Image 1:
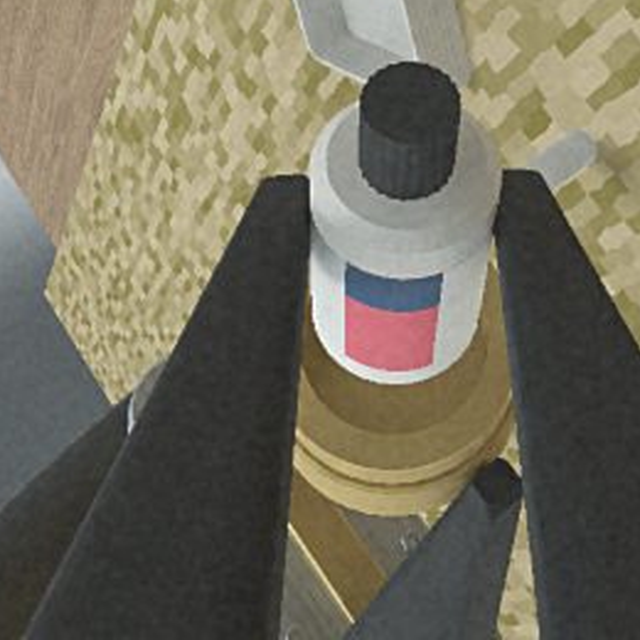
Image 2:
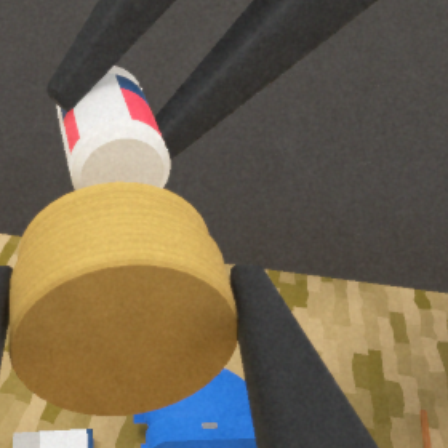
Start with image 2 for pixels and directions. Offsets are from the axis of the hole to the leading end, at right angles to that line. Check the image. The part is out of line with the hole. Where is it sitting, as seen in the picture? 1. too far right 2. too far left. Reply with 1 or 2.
1
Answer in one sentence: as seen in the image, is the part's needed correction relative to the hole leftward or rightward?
Its needed correction is leftward.
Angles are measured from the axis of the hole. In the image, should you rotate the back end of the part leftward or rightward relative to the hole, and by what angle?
Rightward, 5°
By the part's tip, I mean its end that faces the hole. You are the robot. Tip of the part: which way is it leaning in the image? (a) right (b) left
a
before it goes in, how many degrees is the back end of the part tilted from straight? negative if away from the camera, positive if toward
-6°
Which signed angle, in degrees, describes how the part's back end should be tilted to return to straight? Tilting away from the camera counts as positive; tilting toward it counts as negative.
-6°
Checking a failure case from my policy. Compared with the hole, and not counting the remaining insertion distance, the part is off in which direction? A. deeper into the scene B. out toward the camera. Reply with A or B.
B
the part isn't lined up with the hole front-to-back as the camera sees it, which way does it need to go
back, away from the camera
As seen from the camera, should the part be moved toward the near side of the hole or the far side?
far
